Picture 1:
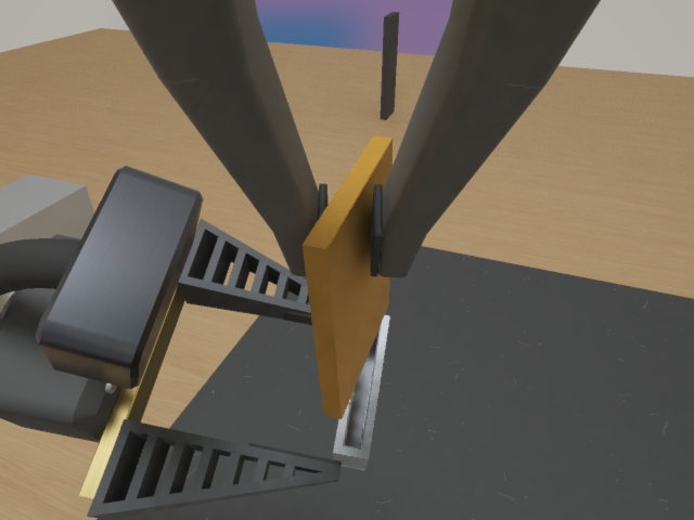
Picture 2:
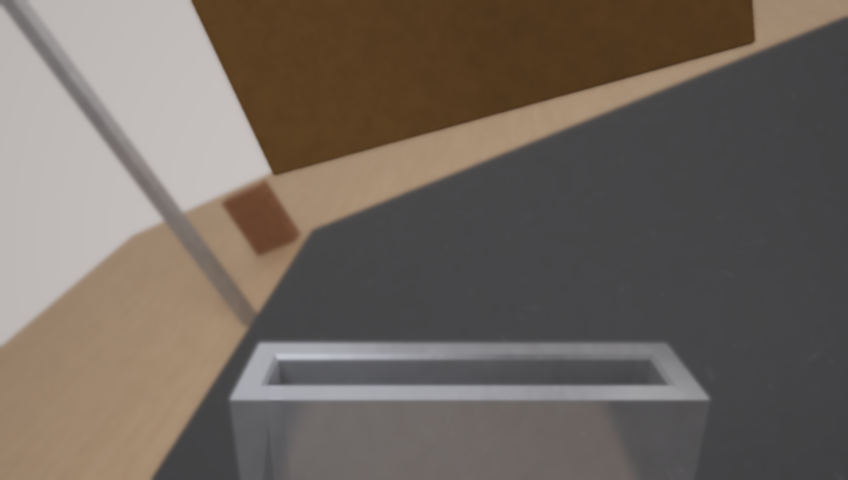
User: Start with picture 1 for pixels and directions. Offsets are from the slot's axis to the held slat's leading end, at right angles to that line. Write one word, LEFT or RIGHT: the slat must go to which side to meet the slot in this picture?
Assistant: RIGHT

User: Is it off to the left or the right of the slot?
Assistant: left

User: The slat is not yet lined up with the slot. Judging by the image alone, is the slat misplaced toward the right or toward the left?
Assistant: Toward the left

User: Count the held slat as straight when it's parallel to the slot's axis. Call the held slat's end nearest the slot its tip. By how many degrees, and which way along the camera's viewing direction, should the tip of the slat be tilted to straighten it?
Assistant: 19° away from the camera

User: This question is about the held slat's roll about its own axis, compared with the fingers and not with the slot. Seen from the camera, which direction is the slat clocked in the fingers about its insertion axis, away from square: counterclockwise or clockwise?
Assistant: clockwise

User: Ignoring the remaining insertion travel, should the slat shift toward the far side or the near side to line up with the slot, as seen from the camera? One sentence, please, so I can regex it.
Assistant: It should shift toward the far side.

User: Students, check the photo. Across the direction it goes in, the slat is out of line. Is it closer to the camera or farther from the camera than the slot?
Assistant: Closer

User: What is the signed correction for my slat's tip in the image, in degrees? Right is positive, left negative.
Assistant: -6°

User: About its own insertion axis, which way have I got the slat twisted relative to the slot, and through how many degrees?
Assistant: Clockwise, through 10 degrees.
